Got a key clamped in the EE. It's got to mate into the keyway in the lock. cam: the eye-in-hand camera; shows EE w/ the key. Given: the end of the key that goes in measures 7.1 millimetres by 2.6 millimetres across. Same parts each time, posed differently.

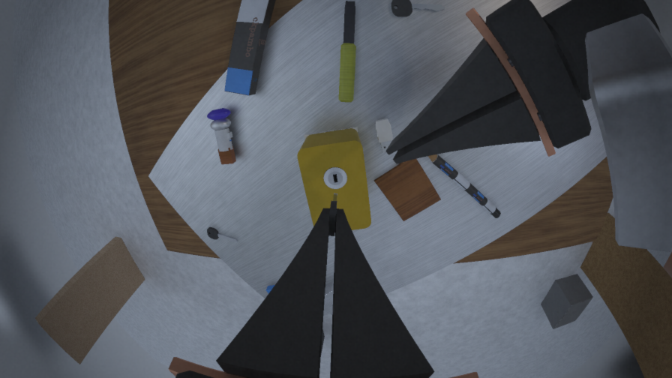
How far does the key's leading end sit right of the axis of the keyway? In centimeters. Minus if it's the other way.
0.07
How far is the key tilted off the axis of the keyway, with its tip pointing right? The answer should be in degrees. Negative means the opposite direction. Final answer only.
2
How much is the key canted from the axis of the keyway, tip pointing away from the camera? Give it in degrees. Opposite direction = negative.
7
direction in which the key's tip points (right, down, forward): [0.05, -0.31, 0.95]

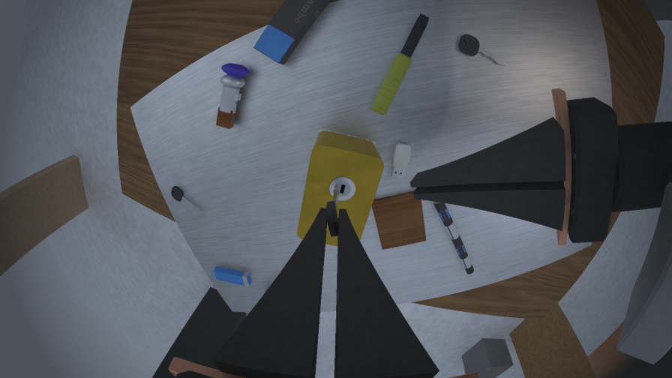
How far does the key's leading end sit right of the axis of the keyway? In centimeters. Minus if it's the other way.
-0.46
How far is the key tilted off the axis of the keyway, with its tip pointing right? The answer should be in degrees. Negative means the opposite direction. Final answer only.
2
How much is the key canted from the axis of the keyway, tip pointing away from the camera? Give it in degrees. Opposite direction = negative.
0
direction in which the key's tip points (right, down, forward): [0.07, -0.41, 0.91]
